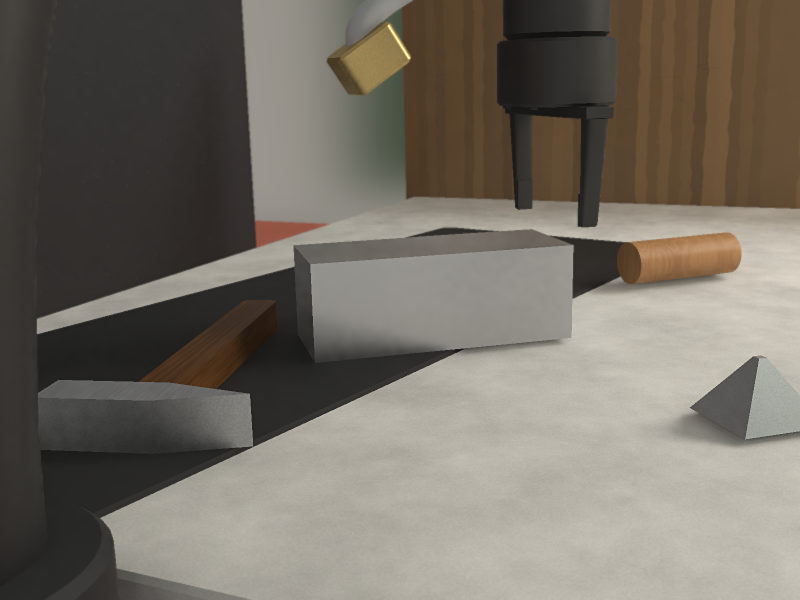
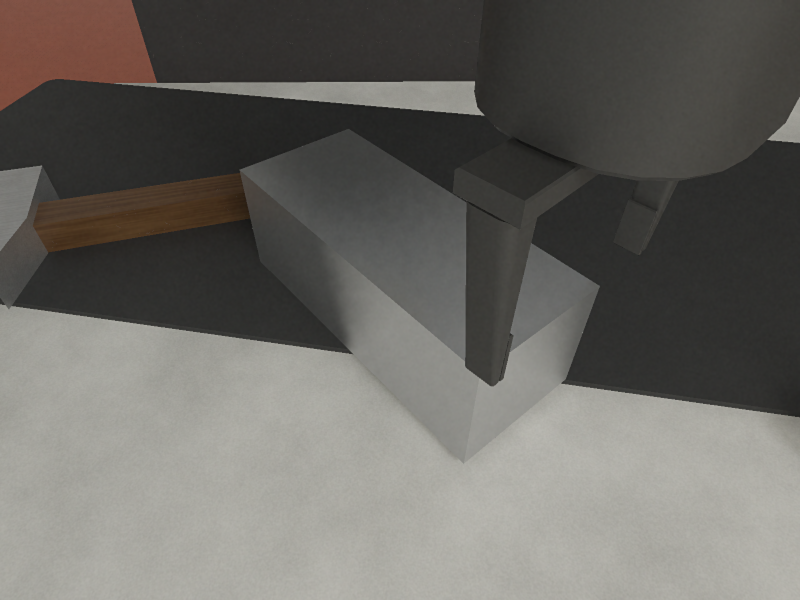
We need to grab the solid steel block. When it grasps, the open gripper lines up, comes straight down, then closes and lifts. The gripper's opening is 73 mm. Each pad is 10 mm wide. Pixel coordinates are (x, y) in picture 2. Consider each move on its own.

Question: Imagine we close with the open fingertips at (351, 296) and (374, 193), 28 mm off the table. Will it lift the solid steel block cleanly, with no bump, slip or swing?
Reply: No

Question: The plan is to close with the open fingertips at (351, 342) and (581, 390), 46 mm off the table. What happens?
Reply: It slips out of the fingers as they lift.

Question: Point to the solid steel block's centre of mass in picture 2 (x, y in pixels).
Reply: (397, 271)
